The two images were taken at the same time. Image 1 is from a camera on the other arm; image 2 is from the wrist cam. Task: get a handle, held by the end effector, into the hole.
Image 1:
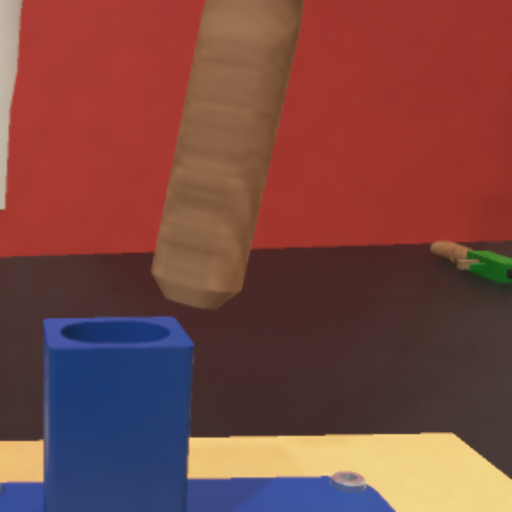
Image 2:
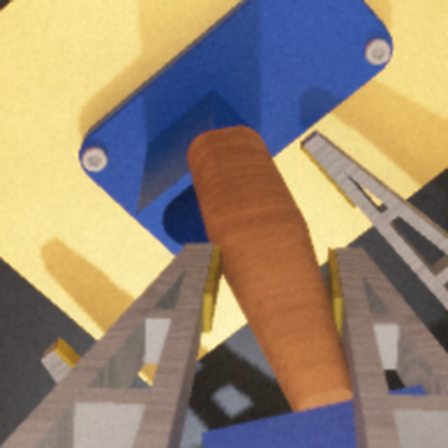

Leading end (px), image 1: [191, 301]
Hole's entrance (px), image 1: [114, 331]
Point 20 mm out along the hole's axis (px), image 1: [117, 215]
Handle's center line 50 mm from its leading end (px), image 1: [252, 12]
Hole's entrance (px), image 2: [202, 213]
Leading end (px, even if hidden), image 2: [224, 148]
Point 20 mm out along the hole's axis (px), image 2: [200, 261]
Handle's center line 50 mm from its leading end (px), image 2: [262, 245]
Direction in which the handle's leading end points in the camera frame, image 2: [-0.21, -0.24, 0.95]
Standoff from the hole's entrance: 2.7 mm
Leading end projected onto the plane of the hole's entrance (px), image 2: [224, 142]
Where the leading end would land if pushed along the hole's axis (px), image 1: [190, 316]

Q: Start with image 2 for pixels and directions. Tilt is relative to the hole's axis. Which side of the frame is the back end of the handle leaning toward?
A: Right

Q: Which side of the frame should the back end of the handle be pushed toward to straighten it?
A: Left

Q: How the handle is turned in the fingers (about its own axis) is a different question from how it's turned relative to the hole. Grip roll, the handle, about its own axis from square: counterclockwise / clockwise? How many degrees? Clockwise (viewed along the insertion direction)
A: Counterclockwise, 8°

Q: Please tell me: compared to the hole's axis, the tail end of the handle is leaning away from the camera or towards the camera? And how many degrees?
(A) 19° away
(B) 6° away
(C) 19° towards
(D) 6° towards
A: D

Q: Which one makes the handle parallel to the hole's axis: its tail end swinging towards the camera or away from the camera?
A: Away

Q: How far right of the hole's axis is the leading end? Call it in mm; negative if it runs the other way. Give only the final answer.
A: 4.7

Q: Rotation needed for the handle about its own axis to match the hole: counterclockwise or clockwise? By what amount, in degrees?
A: Counterclockwise, 35°

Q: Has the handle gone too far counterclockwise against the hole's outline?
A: No

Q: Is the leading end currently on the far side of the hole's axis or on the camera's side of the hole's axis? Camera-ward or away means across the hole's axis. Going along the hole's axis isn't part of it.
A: Camera's side

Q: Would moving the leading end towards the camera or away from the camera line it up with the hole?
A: Away

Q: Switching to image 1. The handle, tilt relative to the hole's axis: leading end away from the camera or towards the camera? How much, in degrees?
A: Towards, 2°

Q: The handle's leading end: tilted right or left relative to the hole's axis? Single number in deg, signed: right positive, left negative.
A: -9

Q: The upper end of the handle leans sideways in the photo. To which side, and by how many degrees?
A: Right, 9°
